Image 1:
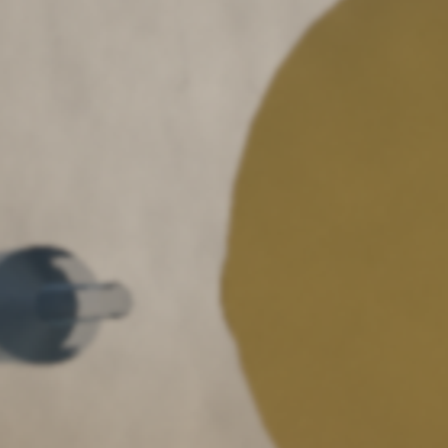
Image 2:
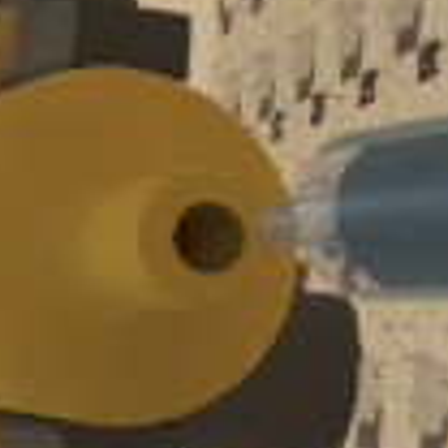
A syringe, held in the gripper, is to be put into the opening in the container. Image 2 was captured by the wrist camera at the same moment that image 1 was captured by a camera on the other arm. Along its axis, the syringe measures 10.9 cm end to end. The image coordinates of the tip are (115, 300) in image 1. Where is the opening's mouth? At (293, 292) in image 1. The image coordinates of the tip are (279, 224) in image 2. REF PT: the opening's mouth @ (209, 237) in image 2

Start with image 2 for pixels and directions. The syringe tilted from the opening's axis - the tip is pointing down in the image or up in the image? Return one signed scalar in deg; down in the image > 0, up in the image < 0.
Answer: -1
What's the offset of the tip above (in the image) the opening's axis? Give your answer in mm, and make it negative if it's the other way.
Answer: +0.5
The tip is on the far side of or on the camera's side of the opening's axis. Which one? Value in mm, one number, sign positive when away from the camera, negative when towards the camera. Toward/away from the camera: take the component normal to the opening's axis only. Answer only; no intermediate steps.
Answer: -3.7
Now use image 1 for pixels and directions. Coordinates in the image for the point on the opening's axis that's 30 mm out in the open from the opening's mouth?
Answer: (135, 305)
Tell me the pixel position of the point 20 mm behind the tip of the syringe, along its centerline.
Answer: (39, 305)
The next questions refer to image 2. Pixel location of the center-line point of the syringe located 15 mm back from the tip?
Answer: (356, 217)
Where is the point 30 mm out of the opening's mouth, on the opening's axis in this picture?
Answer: (339, 223)
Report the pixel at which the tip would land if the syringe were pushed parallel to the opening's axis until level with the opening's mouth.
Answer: (171, 236)
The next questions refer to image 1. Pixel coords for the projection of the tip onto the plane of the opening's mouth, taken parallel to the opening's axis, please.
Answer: (253, 287)
